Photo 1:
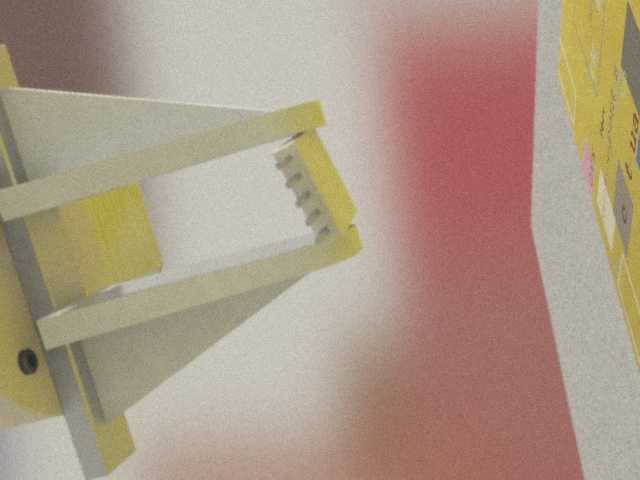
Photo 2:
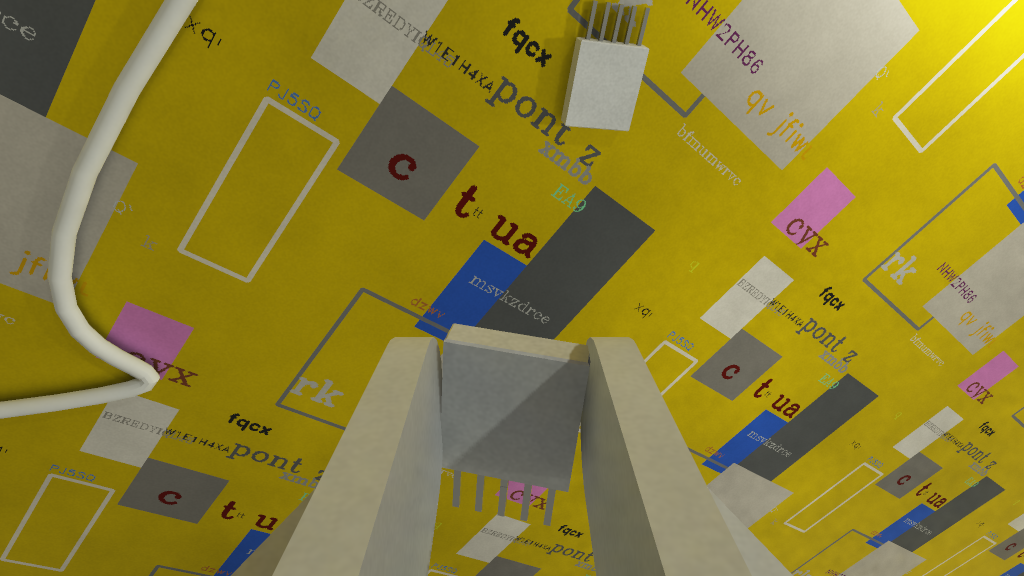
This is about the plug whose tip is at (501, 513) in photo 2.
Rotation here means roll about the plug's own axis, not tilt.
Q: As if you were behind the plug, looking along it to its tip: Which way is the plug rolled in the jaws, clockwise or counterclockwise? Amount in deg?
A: clockwise, 10°
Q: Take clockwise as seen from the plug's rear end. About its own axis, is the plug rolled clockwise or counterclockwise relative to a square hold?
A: clockwise
